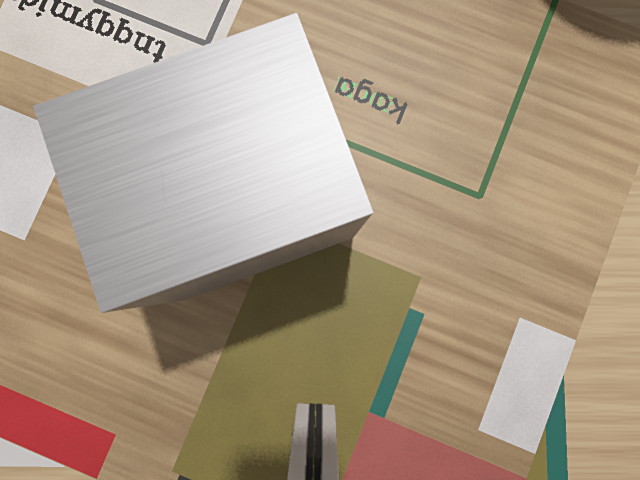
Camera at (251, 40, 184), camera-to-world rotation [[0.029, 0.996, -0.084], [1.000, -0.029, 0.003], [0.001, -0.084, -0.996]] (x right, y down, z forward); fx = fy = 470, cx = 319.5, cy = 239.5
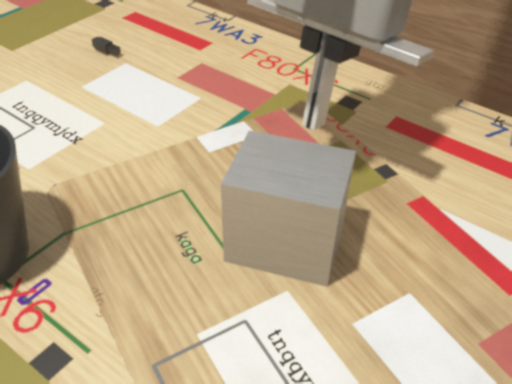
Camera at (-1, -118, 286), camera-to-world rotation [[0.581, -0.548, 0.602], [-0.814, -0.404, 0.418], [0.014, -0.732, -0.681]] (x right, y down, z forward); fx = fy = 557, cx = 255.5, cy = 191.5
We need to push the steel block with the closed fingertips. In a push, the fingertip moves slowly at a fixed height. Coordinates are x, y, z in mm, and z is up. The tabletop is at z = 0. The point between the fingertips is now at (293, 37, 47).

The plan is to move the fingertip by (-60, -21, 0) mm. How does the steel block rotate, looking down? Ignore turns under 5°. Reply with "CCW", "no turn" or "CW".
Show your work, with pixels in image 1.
The push goes from (314, 428) to (238, 221).
In image 1, it goes mostly up.
The center of mass is at (228, 186). Projected to the push's height, it's at (221, 178).
The push's line passes through the center of mass.
Pushing up, through the center of mass, slides it with almost no turn.
Answer: no turn
